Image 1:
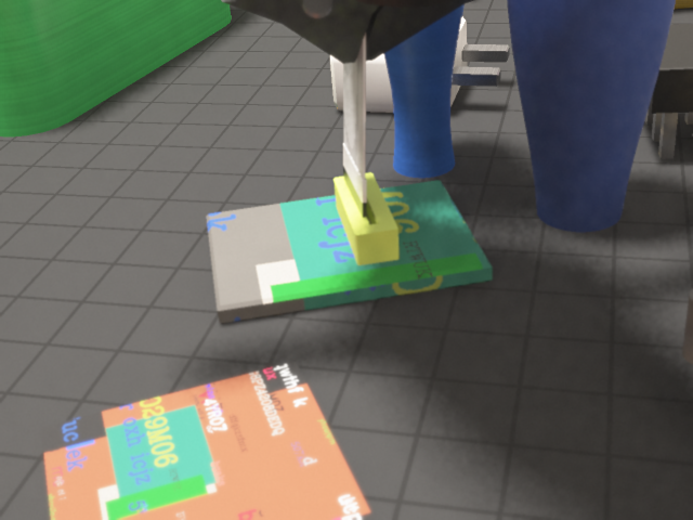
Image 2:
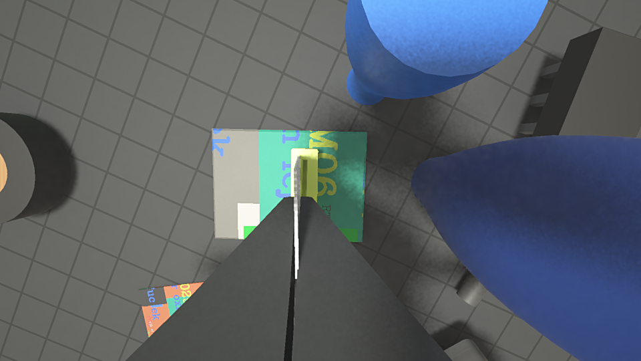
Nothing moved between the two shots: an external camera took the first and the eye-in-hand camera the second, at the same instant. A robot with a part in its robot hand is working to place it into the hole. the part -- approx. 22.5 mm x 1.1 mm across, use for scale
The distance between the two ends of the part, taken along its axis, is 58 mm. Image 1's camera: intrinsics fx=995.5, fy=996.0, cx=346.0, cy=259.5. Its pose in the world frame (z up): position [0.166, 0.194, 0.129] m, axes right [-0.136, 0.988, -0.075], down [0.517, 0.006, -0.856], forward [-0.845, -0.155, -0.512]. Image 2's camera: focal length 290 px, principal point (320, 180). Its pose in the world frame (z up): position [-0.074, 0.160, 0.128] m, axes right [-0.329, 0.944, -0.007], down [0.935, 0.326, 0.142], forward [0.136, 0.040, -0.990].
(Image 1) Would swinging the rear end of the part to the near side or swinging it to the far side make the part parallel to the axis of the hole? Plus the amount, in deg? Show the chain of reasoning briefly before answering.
If it were straight, the part would be seen about 63° from end-on
It's seen about 64° from end-on
Its rear end leans 64 - 63 = 1° to the far side, so its tip points to the near side
Final answer: 1° to the near side
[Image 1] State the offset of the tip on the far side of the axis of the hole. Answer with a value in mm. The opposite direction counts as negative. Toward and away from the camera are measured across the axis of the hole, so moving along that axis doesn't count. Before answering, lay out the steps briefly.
Tip at (354, 197), hole at (364, 202)
Gap along the axis ≈ 0.5 mm
Pushed straight in, it lands at (354, 199)
Its miss has a component of 3.8 px to the far side
Scale that way ≈ 1.84 px/mm
Offset = 3.8 / 1.84 = 2.1 mm
Final answer: 2.1
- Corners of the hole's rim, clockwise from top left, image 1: (352, 182), (359, 181), (376, 223), (369, 224)
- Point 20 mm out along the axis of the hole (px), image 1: (358, 128)
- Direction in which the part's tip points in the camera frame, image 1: [0.01, 0.87, 0.50]
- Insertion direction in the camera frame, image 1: [0.07, 0.86, 0.51]
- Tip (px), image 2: (299, 183)
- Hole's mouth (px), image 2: (304, 189)
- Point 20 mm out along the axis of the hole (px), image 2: (300, 199)
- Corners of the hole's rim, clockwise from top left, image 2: (302, 159), (306, 160), (305, 217), (301, 217)
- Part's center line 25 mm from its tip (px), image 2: (298, 194)
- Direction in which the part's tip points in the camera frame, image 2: [-0.06, -0.14, 0.99]
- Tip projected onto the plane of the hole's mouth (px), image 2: (299, 182)
